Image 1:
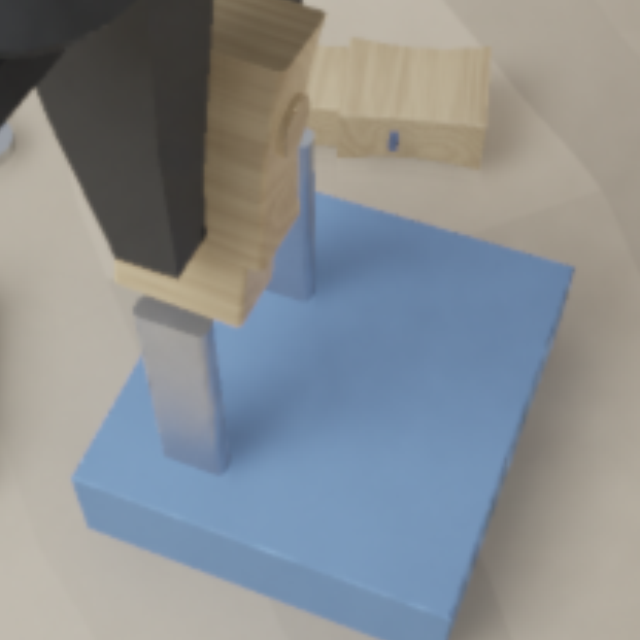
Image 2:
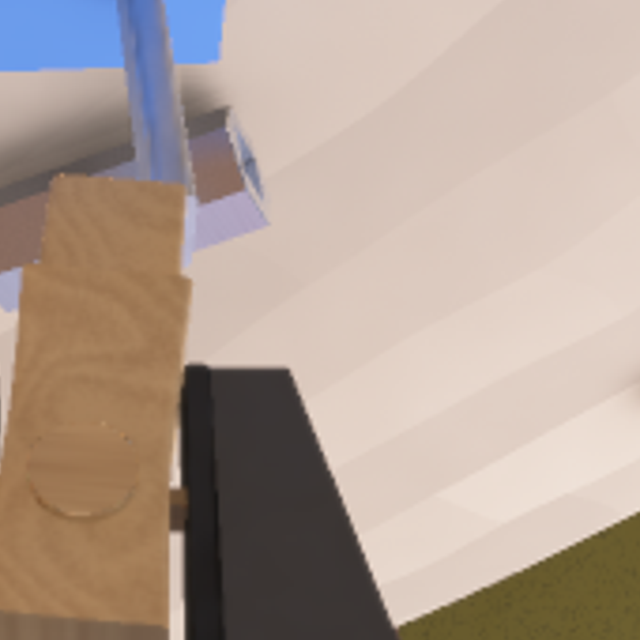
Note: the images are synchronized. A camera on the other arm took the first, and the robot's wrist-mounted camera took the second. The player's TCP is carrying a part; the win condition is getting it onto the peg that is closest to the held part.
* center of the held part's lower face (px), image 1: (194, 279)
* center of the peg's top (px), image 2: (173, 234)
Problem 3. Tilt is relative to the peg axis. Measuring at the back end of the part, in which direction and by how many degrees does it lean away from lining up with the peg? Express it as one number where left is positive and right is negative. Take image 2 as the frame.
+9°
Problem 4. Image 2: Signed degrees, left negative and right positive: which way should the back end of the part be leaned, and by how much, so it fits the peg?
+9°
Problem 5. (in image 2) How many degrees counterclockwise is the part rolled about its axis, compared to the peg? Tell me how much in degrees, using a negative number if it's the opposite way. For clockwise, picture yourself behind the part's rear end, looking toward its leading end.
0
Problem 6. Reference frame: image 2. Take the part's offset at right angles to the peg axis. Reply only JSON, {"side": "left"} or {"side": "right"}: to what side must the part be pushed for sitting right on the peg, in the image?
{"side": "right"}
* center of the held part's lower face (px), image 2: (117, 248)
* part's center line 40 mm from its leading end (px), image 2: (75, 610)
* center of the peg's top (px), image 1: (172, 315)
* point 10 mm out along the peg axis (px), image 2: (184, 314)
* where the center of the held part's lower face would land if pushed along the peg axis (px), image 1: (195, 288)
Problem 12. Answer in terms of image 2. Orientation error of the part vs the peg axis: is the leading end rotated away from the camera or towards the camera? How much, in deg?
away, 4 degrees
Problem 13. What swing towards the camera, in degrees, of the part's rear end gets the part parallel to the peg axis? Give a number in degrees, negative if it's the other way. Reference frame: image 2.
-4
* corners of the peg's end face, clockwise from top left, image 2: (154, 196), (198, 193), (190, 269), (148, 272)
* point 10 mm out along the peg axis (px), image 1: (165, 275)
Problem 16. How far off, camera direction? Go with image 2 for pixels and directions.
1.7 mm too close to the camera.
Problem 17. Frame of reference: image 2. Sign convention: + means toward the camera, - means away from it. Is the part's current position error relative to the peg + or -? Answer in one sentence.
The error is +.
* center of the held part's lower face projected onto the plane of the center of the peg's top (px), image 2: (115, 231)
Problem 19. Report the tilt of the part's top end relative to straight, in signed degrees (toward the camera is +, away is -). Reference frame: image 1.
-7°
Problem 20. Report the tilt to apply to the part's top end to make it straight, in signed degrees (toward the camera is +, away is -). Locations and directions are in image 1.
+7°
